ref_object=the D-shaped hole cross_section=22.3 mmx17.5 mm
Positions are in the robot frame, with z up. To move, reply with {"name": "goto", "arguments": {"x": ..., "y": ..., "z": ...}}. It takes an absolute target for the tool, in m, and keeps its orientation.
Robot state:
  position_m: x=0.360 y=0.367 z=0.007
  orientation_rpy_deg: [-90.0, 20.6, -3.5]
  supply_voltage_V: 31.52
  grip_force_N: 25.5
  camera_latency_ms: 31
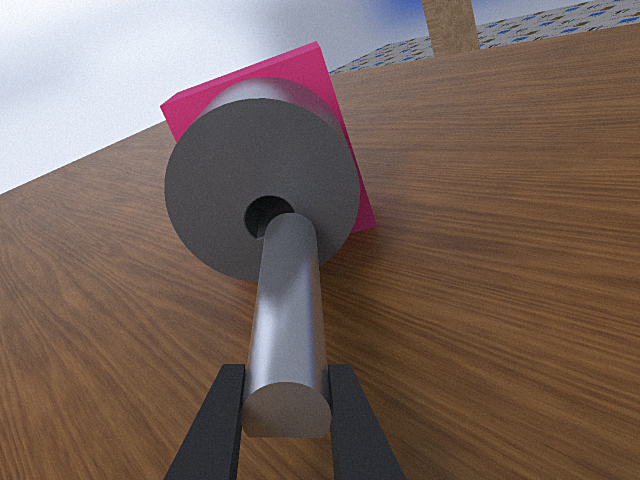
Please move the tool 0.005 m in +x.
{"name": "goto", "arguments": {"x": 0.365, "y": 0.367, "z": 0.007}}
